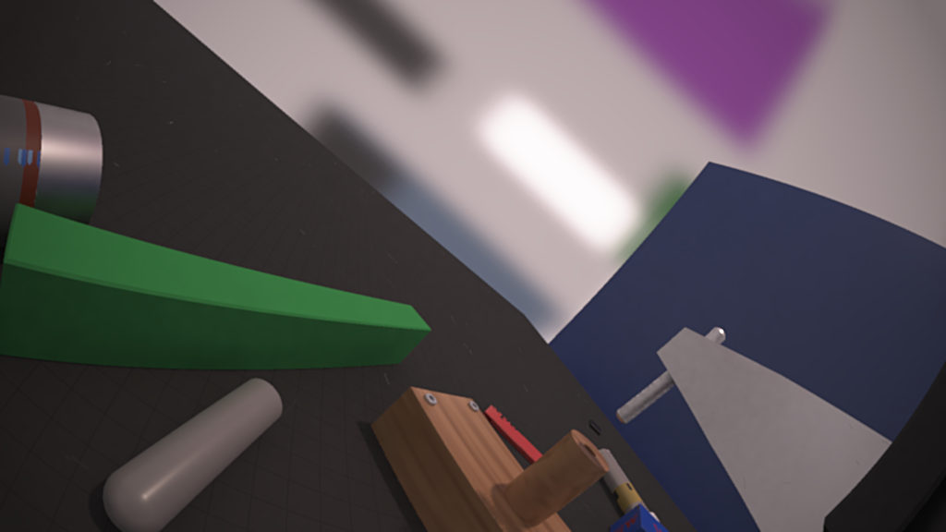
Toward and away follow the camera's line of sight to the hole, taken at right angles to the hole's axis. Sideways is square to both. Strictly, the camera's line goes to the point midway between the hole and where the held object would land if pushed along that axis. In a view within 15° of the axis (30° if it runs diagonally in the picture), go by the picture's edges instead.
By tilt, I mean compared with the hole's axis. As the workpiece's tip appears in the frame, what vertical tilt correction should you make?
Tip tilted down
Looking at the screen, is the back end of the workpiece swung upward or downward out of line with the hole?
downward
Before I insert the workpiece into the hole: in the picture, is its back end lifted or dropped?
Dropped
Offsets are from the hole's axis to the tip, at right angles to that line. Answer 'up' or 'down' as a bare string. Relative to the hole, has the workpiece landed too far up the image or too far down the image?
up
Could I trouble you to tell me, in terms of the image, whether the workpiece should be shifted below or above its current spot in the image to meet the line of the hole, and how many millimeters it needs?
Below, 1.2 mm
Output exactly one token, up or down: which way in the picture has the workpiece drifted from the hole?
up
